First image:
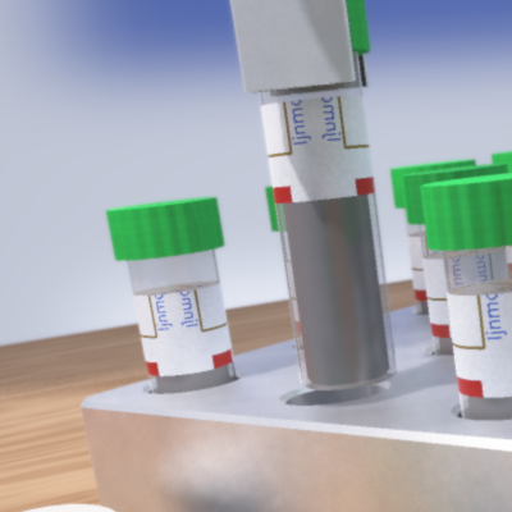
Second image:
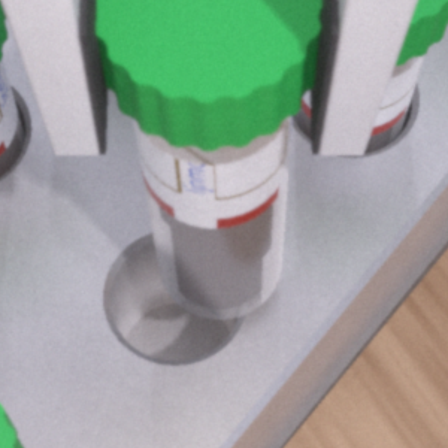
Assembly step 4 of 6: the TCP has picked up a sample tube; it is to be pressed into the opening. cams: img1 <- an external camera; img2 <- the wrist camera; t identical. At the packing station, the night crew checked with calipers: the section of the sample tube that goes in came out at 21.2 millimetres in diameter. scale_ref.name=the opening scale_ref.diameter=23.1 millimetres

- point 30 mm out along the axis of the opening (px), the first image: (315, 259)
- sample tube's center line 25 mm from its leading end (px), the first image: (334, 267)
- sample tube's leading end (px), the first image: (349, 380)

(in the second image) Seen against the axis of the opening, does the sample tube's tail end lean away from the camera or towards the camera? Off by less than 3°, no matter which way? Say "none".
none
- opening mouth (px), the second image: (175, 295)
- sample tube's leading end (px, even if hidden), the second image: (220, 263)

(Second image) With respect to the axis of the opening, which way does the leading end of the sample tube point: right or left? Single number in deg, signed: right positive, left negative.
1

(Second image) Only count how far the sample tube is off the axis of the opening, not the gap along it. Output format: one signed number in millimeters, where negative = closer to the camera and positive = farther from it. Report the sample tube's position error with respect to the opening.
4.4

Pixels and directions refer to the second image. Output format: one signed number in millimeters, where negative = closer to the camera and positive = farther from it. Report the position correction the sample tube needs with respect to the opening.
-4.4
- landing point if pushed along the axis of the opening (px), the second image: (220, 271)
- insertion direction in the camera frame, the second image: [0.00, 0.36, 0.93]
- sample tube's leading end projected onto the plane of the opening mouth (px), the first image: (352, 396)
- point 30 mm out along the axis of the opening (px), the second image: (170, 228)
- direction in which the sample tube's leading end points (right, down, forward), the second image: [0.03, 0.37, 0.93]
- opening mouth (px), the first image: (335, 391)

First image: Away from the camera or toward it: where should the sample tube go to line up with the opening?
Away from it

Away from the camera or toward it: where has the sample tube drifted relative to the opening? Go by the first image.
Toward it
